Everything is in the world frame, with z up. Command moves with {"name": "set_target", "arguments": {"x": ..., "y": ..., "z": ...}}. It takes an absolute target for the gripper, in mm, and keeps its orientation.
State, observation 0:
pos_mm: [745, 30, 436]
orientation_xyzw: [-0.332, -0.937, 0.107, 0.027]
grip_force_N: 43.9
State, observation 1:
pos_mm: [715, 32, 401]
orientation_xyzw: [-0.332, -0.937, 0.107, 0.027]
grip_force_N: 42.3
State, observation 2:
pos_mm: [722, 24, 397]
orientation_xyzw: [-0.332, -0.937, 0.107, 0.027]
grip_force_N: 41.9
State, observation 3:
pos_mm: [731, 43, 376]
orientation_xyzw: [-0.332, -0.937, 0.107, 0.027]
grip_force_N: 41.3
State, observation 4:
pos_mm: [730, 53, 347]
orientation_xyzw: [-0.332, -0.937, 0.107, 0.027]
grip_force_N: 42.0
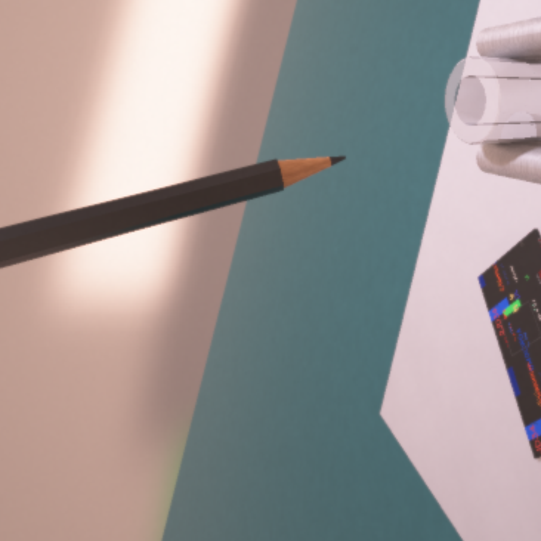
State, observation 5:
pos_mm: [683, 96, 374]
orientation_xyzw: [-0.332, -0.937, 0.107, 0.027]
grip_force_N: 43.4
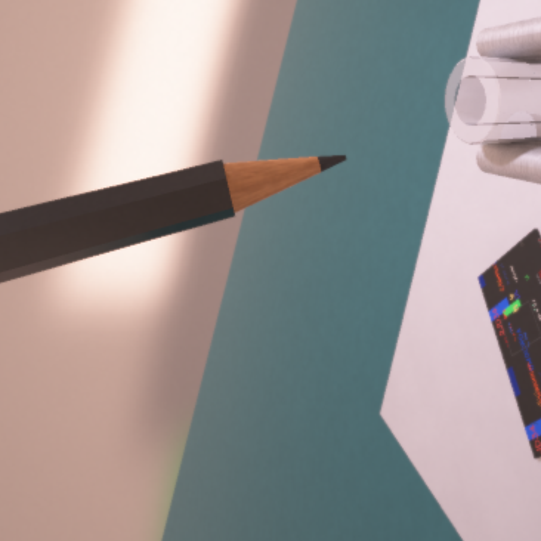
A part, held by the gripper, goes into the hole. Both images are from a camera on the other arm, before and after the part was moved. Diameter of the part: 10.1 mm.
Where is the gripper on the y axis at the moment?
96
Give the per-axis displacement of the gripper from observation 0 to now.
[-62, 66, -62]
